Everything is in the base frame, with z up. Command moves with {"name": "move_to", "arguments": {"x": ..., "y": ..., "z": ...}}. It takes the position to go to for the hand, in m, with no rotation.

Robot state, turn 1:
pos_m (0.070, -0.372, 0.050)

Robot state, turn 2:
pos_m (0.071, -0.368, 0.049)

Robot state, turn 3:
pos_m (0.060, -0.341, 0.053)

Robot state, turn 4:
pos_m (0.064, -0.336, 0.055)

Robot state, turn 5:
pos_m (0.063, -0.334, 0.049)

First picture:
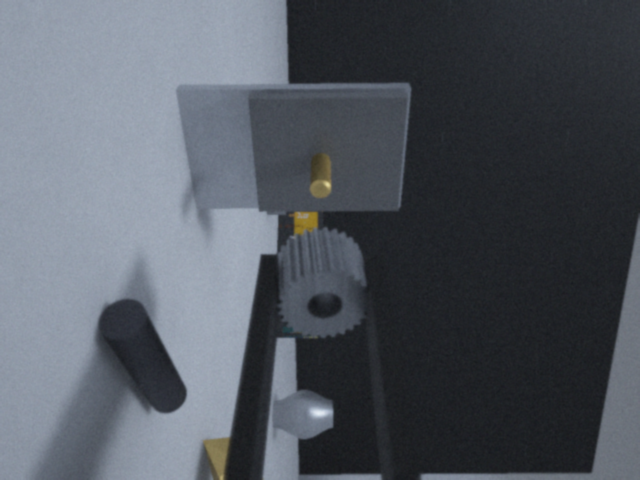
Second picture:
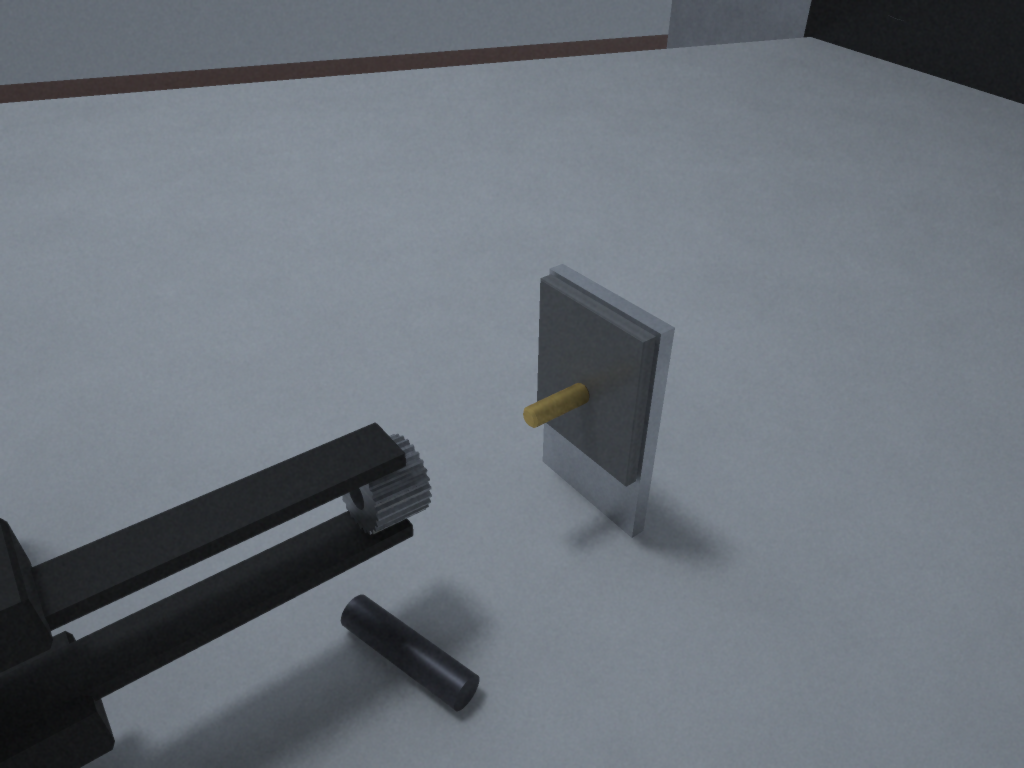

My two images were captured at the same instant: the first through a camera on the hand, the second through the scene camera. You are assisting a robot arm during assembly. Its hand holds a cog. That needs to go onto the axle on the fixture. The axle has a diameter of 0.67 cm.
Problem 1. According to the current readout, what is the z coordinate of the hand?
0.049
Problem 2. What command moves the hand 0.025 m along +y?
{"name": "move_to", "arguments": {"x": 0.063, "y": -0.309, "z": 0.049}}
